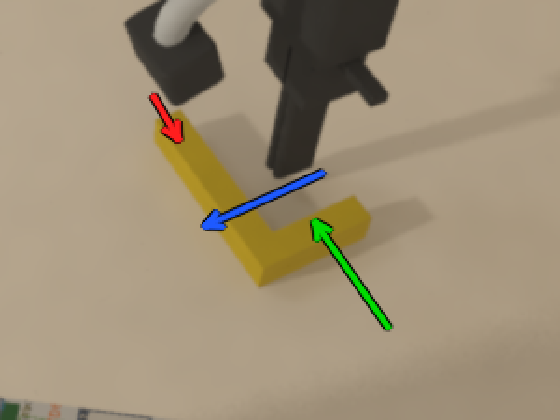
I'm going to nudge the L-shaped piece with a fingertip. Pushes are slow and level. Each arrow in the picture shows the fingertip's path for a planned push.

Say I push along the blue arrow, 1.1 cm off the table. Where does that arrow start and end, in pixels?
From (322, 173) to (205, 225)

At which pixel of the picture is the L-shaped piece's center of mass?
(249, 207)

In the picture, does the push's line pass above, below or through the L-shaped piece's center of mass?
Through it

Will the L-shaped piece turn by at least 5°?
No.
